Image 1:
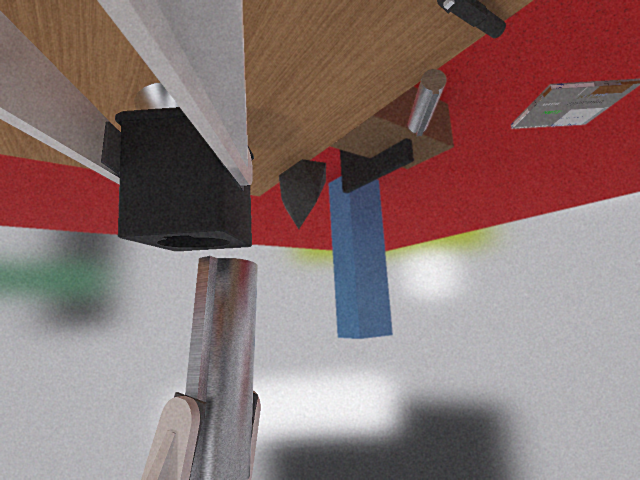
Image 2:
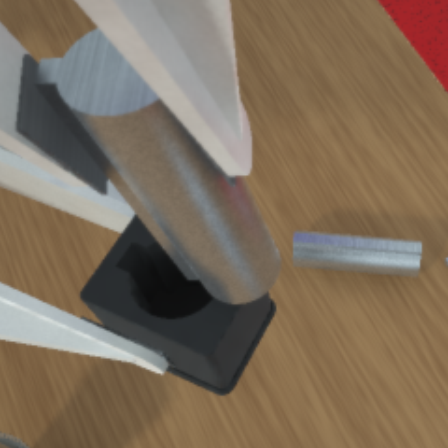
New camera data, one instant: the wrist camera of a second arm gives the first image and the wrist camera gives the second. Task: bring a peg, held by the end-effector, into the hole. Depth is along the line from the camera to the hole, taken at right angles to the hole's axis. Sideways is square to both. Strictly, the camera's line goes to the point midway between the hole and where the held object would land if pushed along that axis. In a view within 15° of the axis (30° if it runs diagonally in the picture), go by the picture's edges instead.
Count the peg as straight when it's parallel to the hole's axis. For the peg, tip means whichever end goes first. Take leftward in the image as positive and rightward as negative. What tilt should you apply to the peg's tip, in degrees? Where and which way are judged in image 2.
9°
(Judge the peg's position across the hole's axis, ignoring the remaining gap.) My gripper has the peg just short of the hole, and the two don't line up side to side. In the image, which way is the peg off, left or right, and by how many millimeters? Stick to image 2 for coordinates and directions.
Right, 14.8 mm
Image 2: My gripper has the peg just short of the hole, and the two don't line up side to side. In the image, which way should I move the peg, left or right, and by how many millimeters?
Left, 14.8 mm
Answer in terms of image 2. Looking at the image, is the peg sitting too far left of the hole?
No
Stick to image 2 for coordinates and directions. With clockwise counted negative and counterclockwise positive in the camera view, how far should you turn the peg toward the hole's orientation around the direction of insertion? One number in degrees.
-25°
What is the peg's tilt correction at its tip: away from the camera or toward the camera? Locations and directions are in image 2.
The tip needs 7° away from the camera.
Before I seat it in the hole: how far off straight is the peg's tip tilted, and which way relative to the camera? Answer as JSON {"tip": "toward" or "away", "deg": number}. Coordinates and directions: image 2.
{"tip": "toward", "deg": 7}
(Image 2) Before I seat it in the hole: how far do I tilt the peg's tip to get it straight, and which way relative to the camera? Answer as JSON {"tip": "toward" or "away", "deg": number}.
{"tip": "away", "deg": 7}
